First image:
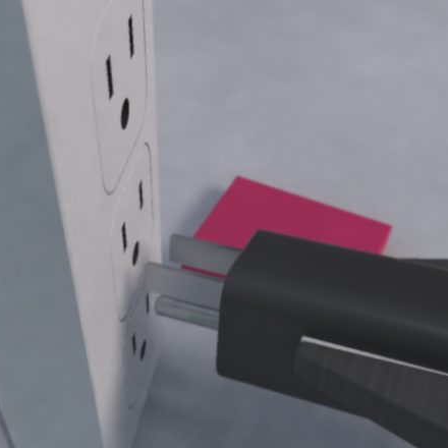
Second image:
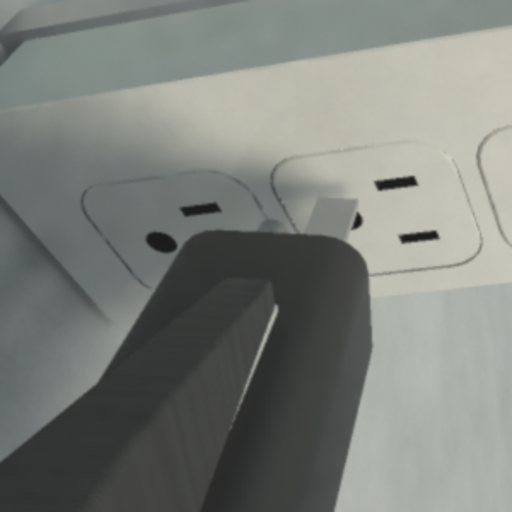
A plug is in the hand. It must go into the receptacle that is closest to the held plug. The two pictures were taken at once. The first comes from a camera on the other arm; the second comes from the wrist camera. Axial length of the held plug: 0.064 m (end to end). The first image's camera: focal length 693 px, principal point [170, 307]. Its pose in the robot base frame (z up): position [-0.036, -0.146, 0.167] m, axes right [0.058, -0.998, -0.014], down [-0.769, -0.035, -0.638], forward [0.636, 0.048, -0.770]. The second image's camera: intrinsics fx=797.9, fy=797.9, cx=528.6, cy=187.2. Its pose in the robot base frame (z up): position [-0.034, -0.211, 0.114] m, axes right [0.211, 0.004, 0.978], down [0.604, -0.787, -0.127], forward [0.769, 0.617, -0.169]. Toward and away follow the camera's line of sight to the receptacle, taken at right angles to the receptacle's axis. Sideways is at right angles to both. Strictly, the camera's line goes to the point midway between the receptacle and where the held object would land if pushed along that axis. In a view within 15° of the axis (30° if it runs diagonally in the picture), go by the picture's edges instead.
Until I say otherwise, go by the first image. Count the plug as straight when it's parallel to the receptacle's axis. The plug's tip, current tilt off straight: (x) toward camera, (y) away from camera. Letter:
y
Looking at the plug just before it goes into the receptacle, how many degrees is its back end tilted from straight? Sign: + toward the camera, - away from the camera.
+10°
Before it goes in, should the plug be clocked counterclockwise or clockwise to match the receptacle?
counterclockwise
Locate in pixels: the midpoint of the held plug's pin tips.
[158, 281]
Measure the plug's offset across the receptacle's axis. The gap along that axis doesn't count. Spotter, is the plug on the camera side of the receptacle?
No
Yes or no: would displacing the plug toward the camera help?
Yes
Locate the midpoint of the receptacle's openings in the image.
[134, 234]
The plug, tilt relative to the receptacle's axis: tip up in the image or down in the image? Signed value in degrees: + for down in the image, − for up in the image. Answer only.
-4
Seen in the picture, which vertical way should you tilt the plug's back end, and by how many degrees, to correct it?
Up, 4°
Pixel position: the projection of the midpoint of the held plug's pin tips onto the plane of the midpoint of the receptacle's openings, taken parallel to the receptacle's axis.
[132, 276]
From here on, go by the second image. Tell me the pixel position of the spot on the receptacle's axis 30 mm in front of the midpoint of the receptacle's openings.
[341, 361]
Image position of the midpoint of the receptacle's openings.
[379, 214]
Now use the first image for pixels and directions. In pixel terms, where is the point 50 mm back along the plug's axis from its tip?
[394, 340]
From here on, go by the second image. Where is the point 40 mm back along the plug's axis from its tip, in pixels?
[233, 420]
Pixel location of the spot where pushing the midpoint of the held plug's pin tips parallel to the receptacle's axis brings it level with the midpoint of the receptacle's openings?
[318, 207]
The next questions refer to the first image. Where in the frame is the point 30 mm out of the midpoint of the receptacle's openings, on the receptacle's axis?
[277, 256]
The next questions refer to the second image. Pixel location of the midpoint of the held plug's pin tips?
[310, 231]
